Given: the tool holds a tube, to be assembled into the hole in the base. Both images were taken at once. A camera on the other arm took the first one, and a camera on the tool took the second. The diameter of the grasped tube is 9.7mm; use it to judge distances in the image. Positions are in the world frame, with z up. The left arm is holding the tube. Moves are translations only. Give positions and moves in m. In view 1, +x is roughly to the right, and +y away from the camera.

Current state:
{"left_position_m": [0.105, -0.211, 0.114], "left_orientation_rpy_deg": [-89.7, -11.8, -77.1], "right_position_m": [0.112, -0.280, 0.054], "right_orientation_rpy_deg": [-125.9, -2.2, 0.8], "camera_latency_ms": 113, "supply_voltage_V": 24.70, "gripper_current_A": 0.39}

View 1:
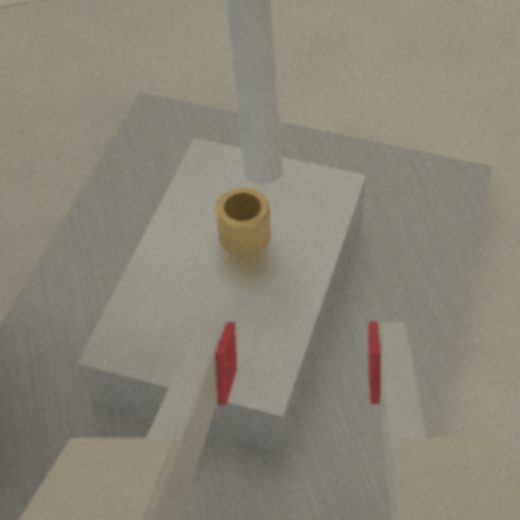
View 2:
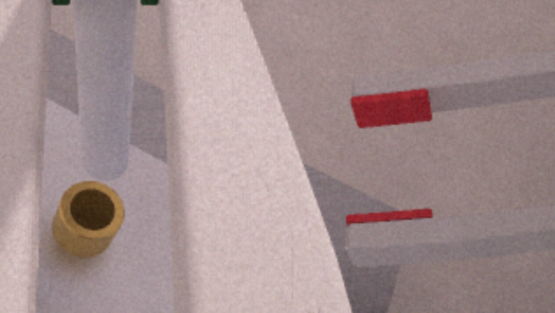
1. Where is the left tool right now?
[0.105, -0.211, 0.114]
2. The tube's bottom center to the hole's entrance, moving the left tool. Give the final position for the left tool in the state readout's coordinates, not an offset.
[0.099, -0.212, 0.102]
